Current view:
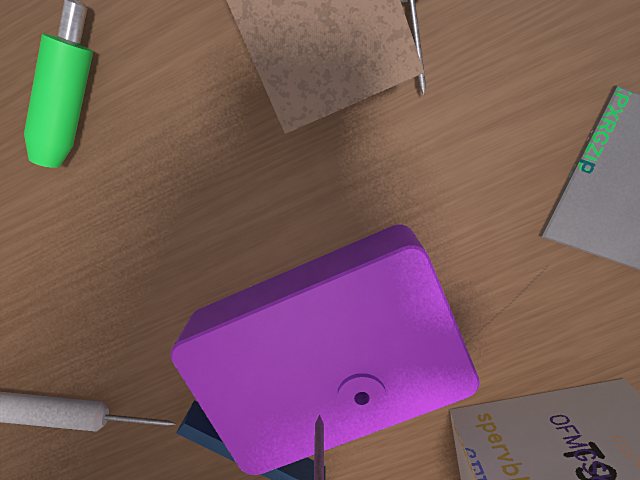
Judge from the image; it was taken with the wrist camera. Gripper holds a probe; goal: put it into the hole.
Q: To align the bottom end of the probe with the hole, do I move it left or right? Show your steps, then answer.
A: Tip at x=319, y=415, hole at x=361, y=398
Gap along the axis ≈ 34.7 mm
Pushed straight in, it lands at x=320, y=335
Its miss has a component of 37.2 px left
Scale that way ≈ 3.42 px/mm
Offset = 37.2 / 3.42 = 10.9 mm
Answer: right

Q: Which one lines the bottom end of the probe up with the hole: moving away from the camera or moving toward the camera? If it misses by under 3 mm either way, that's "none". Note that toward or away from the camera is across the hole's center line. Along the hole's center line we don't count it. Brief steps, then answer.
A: Tip at x=319, y=415, hole at x=361, y=398
Gap along the axis ≈ 34.7 mm
Pushed straight in, it lands at x=320, y=335
Its miss has a component of 65.6 px toward the camera
Scale that way ≈ 2.98 px/mm
Offset = 65.6 / 2.98 = 22.0 mm
Answer: away
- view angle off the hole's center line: 37°
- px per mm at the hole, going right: 3.3
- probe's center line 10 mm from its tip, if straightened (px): x=319, y=449
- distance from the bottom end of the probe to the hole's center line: 24.6 mm
